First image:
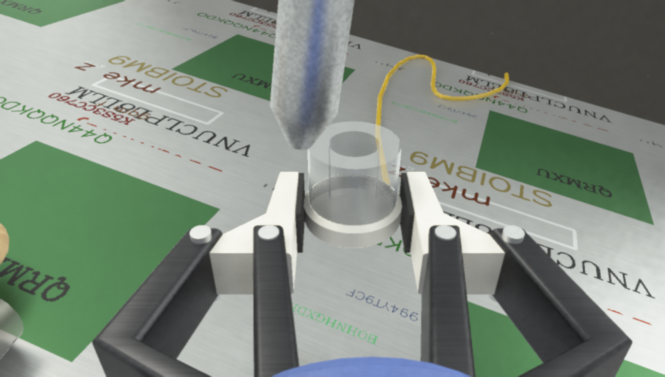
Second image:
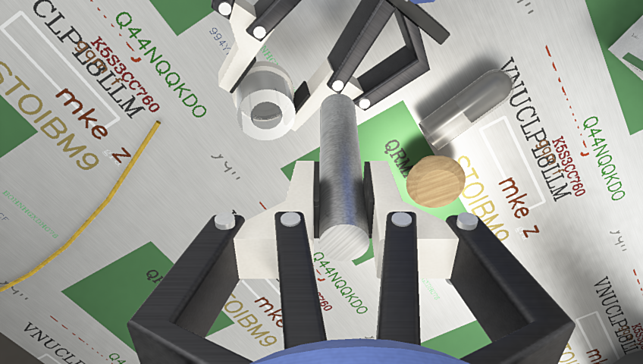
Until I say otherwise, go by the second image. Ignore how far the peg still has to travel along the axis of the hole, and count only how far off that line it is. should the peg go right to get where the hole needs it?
no

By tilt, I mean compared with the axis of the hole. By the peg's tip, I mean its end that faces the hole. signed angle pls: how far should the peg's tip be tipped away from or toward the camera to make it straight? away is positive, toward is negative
-3°

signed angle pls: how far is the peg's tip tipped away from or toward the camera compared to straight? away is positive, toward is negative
+3°

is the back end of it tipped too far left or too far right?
left

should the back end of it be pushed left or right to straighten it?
right

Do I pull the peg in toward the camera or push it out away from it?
Push it out away from the camera, 8.1 mm.

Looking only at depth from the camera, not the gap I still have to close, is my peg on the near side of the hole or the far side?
It's on the near side.
